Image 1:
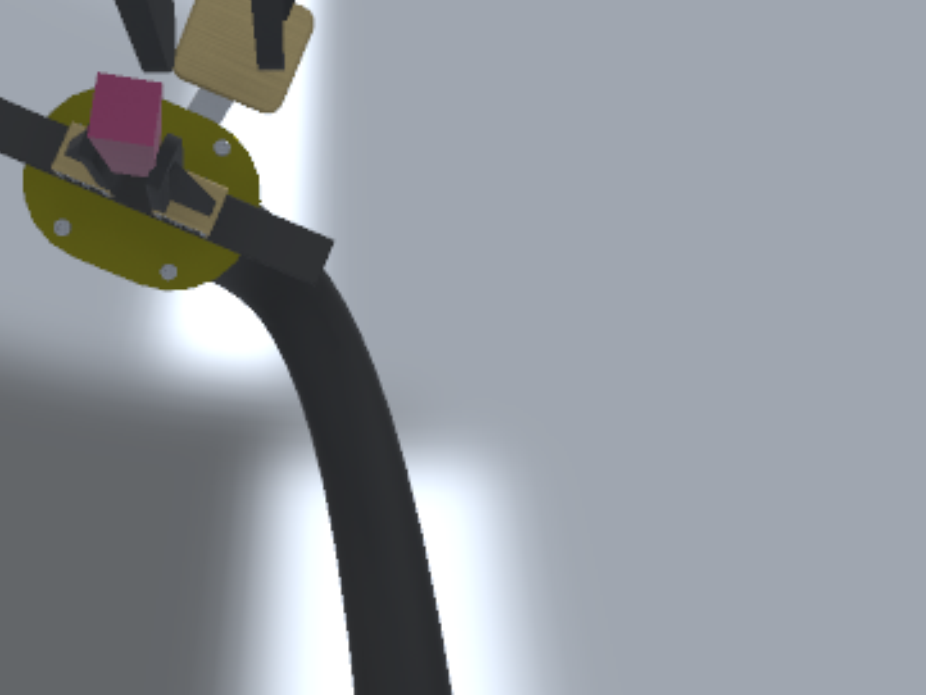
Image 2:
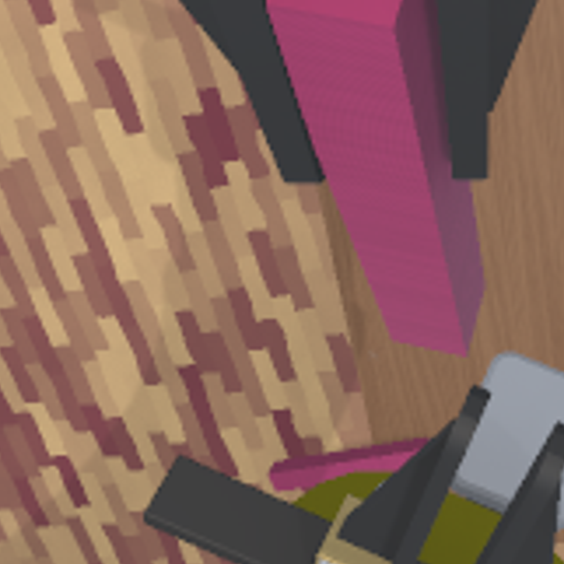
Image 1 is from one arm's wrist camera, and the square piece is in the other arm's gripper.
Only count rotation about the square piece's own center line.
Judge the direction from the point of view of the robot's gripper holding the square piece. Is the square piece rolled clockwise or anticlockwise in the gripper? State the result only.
clockwise
